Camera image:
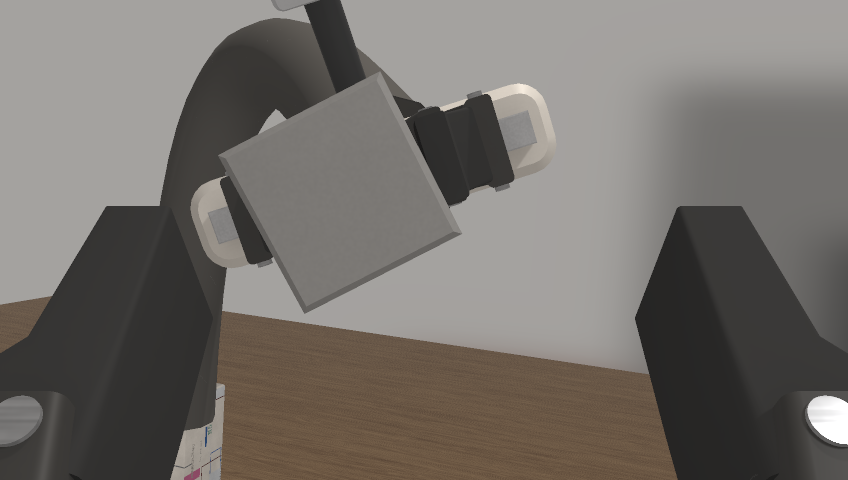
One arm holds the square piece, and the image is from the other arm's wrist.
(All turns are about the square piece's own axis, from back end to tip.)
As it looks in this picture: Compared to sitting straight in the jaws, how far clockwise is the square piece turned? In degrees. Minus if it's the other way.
-9
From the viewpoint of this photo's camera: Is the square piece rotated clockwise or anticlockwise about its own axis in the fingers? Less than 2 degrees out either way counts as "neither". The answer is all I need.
Anticlockwise
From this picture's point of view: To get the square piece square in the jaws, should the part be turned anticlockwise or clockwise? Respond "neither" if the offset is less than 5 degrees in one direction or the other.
Clockwise
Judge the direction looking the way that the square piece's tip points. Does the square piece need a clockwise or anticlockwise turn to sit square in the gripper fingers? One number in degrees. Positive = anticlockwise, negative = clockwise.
9
